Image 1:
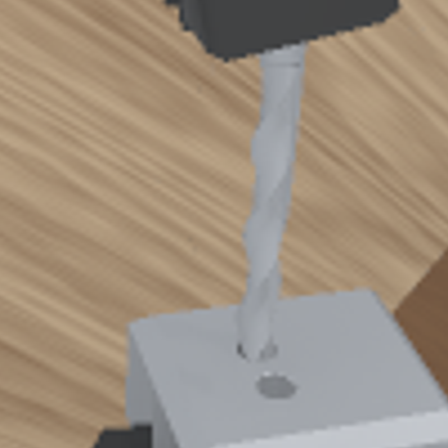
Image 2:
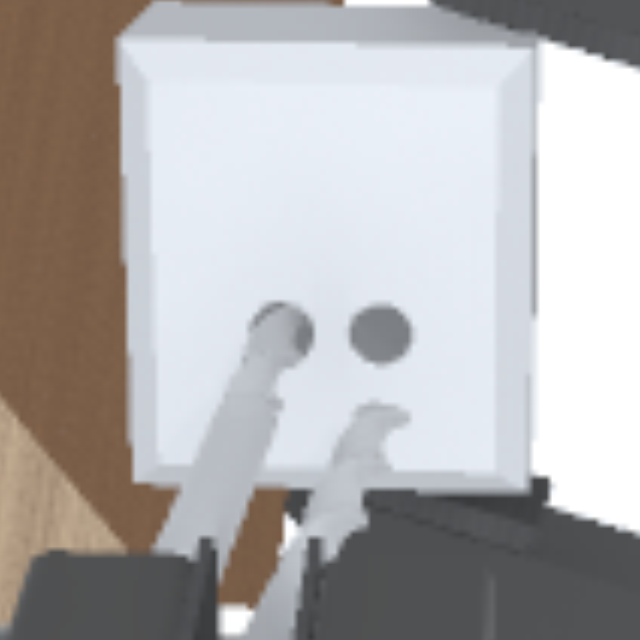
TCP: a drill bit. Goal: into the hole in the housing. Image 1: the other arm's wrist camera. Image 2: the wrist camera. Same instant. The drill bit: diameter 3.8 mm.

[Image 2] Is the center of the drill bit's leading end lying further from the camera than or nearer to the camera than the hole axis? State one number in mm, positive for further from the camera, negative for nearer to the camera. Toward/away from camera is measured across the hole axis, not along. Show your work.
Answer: Image 2: leading end at [382, 415], hole at [380, 335]
Image 1: leading end at [250, 350], hole at [276, 386]
Let g be the gap along the axis, d the offset away from image 2's camera, and s the offset to the right in image 2
s ≈ 1.5 mm
In image 2 it looks 4.9 mm out along the axis: 0.31 g + 0.95 d - 0.01 s = 4.9
In image 1 it looks 3.2 mm out along the axis: 0.78 g - 0.1 d - 0.62 s = 3.2
Solving: g = 5.7 mm, d = 3.3 mm
Answer: 3.3
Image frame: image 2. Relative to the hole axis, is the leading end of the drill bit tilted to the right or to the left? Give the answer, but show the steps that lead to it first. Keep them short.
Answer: Leading end at [382, 415]
30 mm back along its center line: [304, 588]
If it were straight, that would be at [333, 602]
The difference has a component of 31.3 px to the left
At about 18.82 px/mm, that's 31.3 / 18.82 = 1.7 mm
Its rear end leans asin(1.7 / 30) = 3° that way, so its leading end points to the right
Answer: Right
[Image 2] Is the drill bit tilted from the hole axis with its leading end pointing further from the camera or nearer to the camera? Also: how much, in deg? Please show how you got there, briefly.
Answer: Leading end at [382, 415]
30 mm back along its center line: [304, 588]
If it were straight, that would be at [333, 602]
The difference has a component of 5.7 px nearer to the camera
At about 17.29 px/mm, that's 5.7 / 17.29 = 0.3 mm
Its rear end leans asin(0.3 / 30) = 1° that way, so its leading end points further from the camera
Answer: 1° further
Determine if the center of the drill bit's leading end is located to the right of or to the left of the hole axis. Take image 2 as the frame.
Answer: Right
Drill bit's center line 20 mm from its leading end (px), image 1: [268, 173]
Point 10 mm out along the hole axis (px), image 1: [285, 309]
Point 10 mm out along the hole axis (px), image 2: [366, 383]
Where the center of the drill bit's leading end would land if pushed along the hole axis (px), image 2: [389, 386]
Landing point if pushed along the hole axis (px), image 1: [246, 394]
